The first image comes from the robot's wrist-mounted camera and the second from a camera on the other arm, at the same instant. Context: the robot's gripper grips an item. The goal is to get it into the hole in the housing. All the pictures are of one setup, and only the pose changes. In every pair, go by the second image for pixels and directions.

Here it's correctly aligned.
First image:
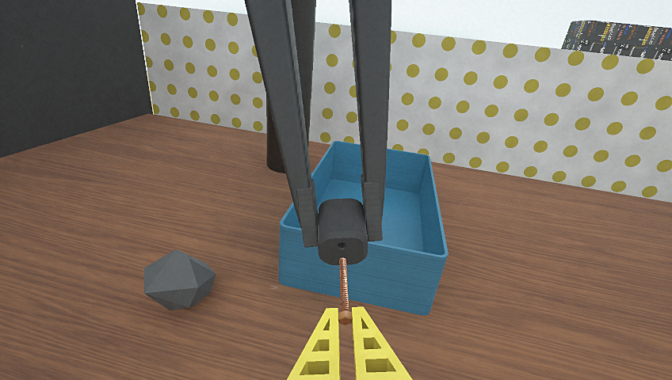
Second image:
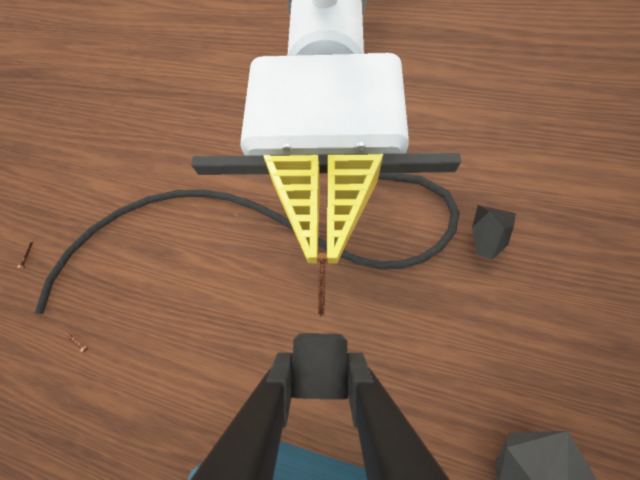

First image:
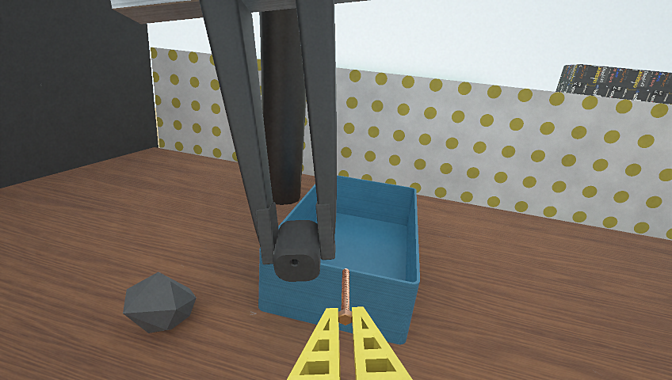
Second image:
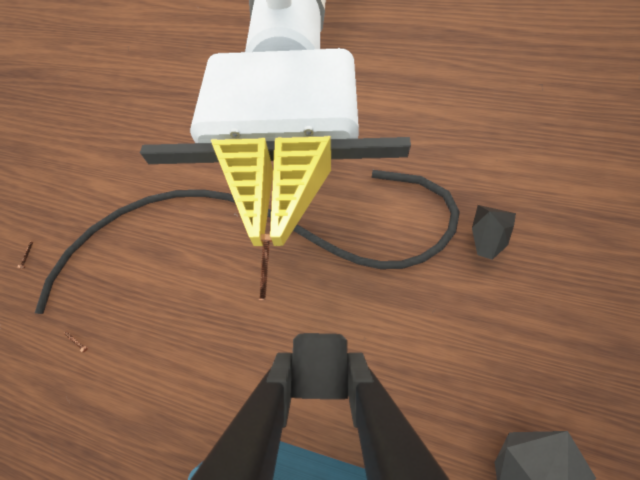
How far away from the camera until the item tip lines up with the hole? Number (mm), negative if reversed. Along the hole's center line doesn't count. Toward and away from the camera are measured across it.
3
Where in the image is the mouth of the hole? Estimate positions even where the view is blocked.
[320, 334]
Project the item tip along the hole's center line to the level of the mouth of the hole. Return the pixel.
[259, 331]

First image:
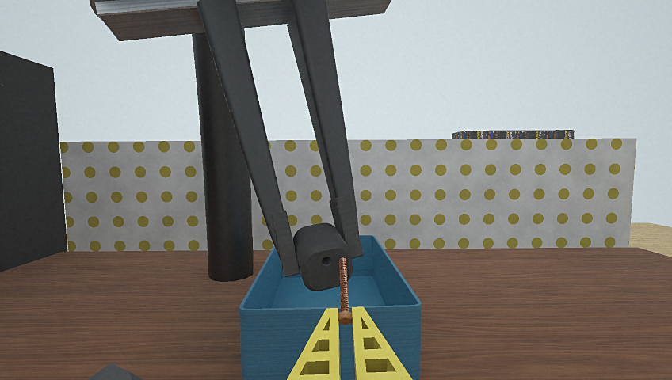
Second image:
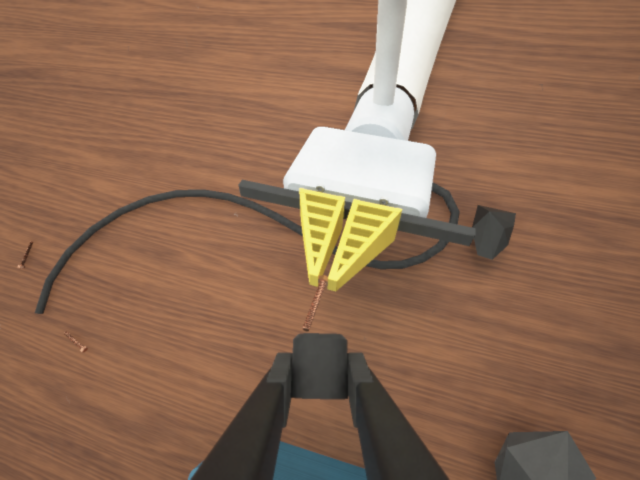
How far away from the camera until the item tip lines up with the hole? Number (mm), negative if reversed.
0
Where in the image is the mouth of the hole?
[320, 334]
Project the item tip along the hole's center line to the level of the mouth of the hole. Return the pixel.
[305, 334]

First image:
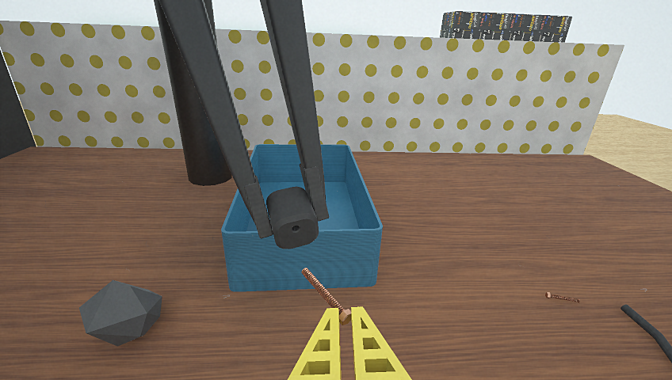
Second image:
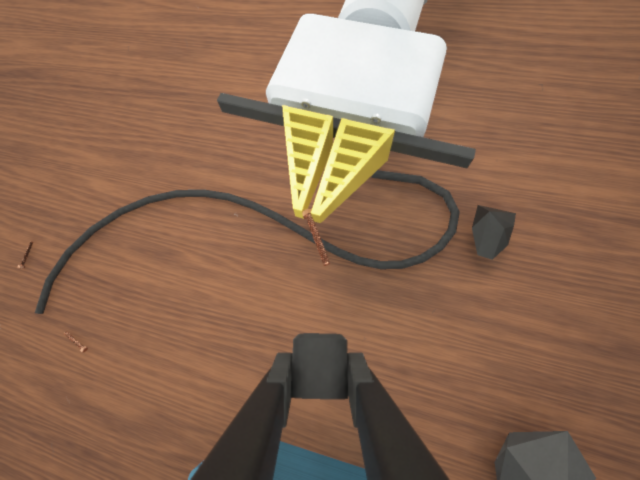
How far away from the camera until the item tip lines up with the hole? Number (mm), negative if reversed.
5
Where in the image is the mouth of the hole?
[320, 334]
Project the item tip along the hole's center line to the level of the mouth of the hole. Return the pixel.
[326, 333]
